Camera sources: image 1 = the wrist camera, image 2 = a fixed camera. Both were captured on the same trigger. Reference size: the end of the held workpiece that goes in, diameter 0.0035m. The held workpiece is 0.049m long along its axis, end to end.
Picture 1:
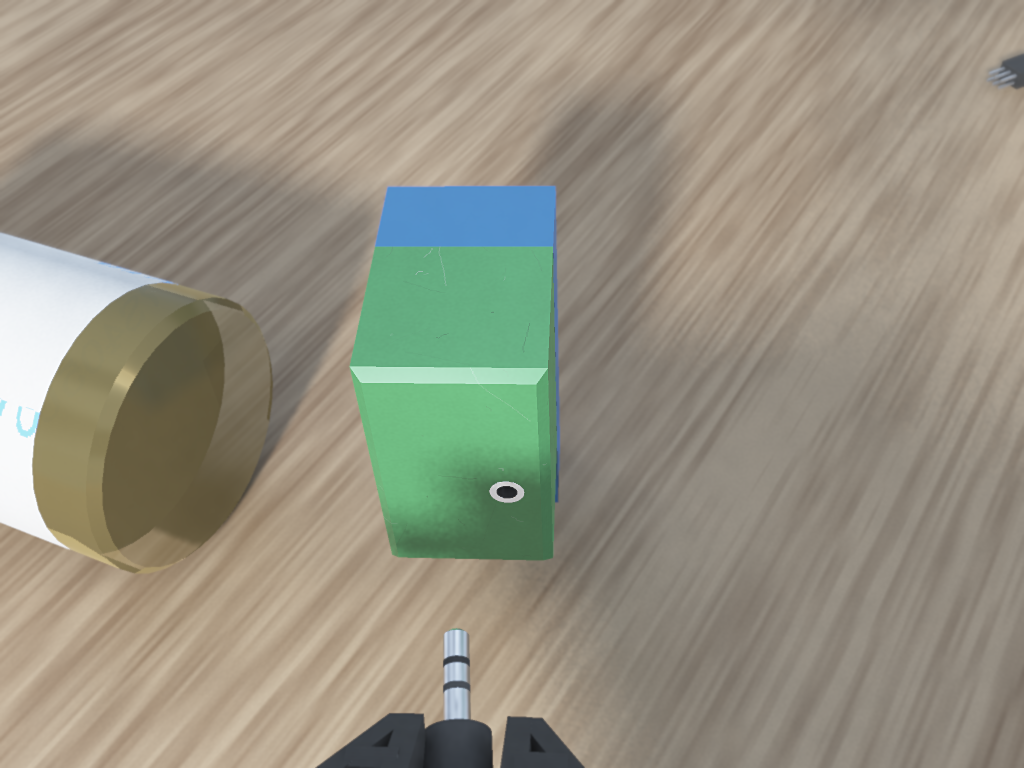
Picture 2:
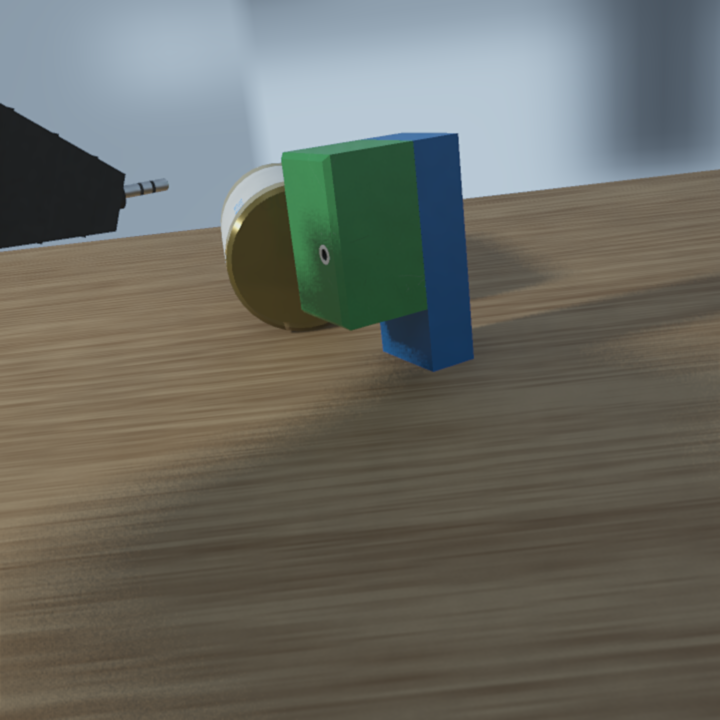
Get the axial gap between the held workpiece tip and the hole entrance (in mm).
44.9
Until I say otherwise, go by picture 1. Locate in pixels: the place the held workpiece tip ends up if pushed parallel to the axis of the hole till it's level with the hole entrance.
(480, 383)
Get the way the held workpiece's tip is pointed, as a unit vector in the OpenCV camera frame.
[-0.04, -0.74, 0.67]
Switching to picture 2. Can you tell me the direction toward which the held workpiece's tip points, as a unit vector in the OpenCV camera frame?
[0.80, -0.29, 0.53]
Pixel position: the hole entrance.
(324, 254)
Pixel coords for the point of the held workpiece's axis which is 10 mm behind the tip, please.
(133, 190)
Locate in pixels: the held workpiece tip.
(167, 184)
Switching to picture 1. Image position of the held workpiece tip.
(456, 632)
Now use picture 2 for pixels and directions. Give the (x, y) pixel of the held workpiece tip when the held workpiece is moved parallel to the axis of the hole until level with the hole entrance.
(308, 160)
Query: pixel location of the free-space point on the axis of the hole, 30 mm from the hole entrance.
(236, 275)
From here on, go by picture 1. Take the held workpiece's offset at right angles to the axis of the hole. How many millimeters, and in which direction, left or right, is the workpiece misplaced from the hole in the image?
6.0 mm, left
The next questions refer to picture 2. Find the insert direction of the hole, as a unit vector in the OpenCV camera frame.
[0.85, -0.26, 0.45]
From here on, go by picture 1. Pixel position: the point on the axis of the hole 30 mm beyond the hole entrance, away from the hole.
(496, 641)
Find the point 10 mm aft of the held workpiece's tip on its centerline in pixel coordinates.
(456, 703)
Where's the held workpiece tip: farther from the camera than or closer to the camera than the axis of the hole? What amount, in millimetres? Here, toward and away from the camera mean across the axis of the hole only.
28.6 mm closer
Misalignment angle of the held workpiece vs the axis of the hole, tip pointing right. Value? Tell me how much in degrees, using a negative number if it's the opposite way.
-6
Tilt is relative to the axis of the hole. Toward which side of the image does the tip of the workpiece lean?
Left
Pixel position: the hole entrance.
(506, 492)
